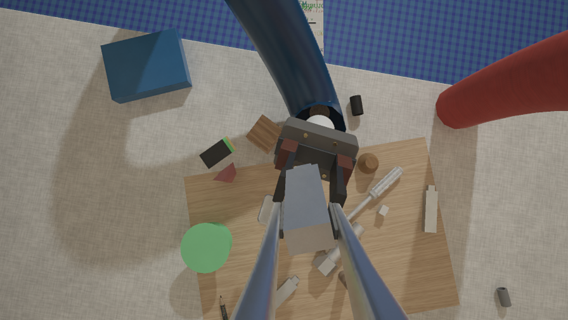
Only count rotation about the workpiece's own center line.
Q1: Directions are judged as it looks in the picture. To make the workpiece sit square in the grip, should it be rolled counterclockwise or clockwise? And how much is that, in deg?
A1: Clockwise, 13°
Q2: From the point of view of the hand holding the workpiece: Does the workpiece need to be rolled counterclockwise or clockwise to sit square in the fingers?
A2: Clockwise
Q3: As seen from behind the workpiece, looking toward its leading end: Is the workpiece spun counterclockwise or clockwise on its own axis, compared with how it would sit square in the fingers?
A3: Counterclockwise
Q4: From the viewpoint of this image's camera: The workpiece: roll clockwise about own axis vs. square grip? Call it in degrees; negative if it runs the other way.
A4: -13
